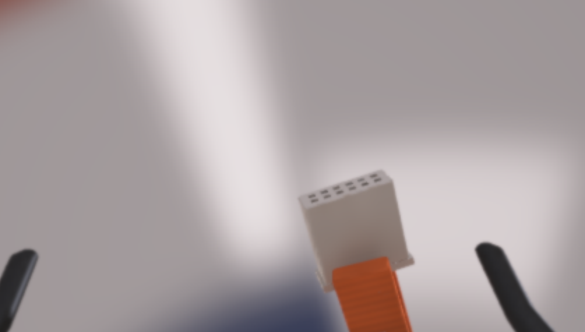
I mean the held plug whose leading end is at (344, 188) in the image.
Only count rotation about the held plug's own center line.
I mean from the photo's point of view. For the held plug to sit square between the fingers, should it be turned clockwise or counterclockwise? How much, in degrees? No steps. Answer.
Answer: 14° clockwise
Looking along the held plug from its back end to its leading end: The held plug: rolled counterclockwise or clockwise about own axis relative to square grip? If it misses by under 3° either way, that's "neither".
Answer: Clockwise
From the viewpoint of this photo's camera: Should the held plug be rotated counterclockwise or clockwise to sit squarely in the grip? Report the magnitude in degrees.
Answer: 14° clockwise
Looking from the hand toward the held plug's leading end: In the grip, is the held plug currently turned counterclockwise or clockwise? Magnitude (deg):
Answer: 14° clockwise
